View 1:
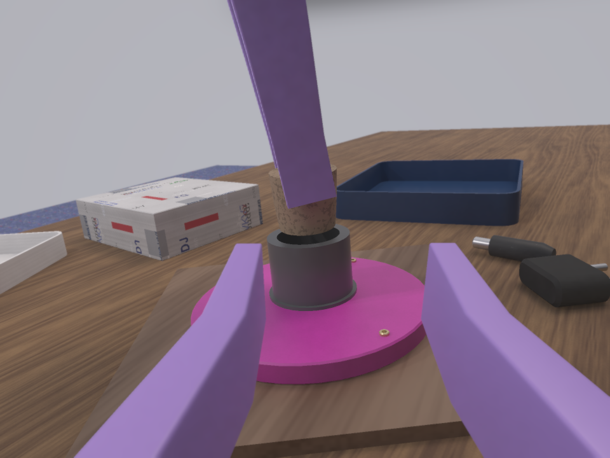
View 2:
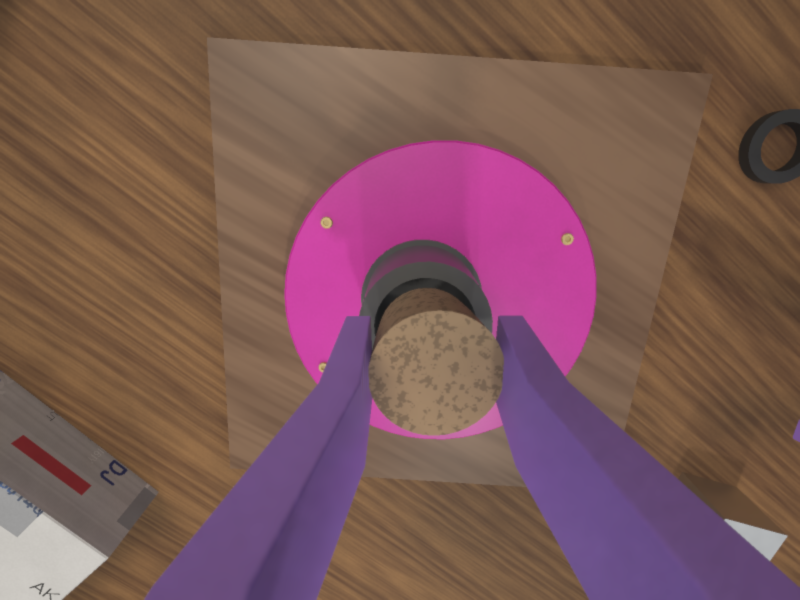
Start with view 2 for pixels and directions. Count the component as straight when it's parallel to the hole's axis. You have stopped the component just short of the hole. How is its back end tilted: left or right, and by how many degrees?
Right, 3°
